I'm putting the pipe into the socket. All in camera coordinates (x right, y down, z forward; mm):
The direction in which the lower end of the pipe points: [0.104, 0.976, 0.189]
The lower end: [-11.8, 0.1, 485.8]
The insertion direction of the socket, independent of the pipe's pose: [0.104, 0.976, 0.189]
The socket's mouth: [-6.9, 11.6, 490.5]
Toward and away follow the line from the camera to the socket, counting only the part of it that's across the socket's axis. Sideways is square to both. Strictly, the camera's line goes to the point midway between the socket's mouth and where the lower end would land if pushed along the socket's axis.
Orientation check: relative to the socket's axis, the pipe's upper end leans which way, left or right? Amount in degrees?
0°
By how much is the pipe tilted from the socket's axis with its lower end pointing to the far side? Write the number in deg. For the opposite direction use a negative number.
0
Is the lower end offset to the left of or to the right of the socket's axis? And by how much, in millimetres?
3.8 mm left
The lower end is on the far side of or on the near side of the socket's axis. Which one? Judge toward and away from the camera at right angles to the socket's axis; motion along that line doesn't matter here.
Near side
